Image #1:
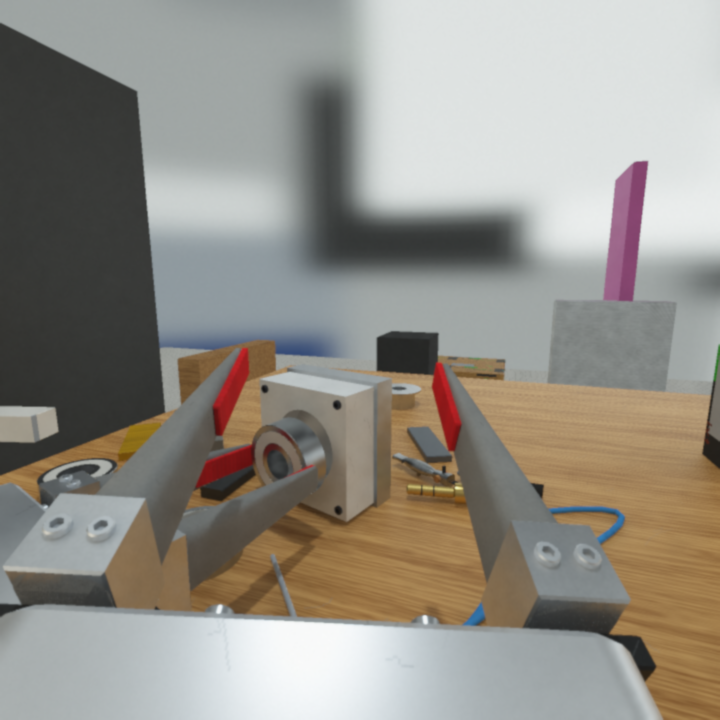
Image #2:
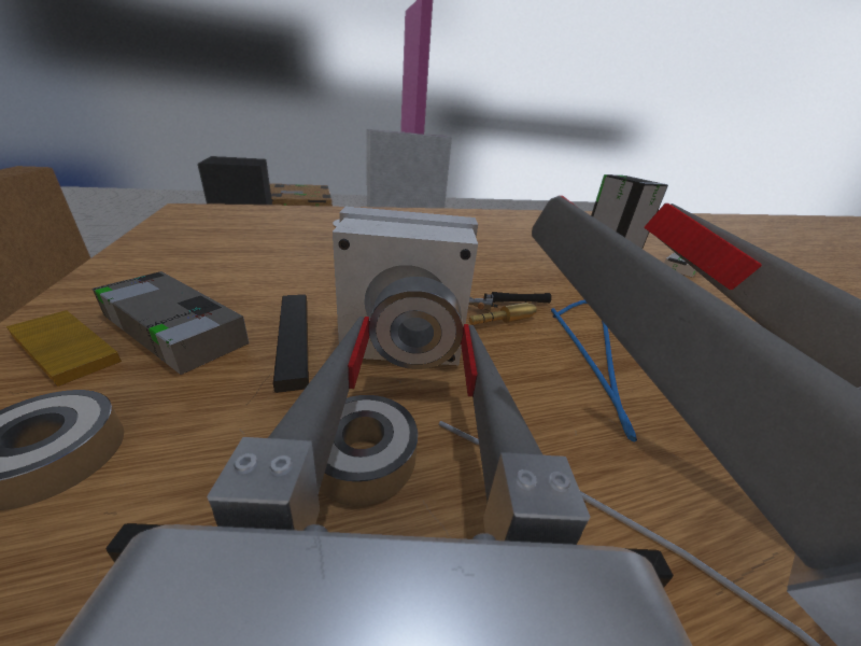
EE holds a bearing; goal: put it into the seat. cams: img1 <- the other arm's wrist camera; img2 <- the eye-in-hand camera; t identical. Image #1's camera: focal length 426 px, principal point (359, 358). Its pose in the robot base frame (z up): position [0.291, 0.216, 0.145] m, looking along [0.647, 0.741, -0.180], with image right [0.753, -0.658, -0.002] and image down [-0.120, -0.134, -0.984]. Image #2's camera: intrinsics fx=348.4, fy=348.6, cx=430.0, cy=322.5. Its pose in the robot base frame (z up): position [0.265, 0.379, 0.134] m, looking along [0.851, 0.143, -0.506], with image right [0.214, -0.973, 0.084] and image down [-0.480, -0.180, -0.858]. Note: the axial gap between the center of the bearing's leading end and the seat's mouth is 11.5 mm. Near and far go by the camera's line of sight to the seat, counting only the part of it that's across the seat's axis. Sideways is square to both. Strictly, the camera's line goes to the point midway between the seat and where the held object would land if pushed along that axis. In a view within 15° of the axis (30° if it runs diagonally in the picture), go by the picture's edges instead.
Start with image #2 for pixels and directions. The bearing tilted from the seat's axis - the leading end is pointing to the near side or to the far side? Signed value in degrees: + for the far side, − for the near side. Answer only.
-1
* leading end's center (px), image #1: (296, 455)
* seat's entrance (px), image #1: (303, 446)
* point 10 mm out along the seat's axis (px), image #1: (291, 452)
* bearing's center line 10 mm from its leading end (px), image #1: (283, 461)
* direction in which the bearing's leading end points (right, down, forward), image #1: [0.60, -0.17, 0.78]
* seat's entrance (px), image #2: (407, 305)
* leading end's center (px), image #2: (417, 316)
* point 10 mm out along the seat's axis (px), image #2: (405, 314)
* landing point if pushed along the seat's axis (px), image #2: (418, 306)
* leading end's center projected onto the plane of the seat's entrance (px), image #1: (310, 449)
